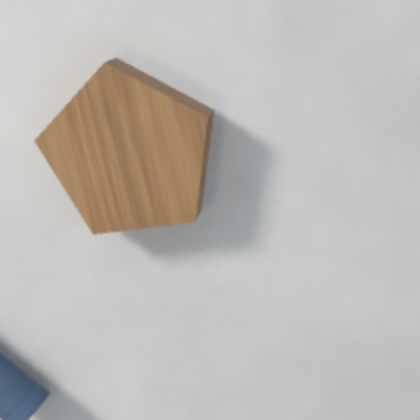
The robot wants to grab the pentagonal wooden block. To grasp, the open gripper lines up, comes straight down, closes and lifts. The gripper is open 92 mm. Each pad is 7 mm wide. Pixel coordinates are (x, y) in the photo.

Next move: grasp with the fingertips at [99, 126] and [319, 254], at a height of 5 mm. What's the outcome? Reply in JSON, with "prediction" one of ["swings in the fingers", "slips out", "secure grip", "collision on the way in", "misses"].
{"prediction": "collision on the way in"}
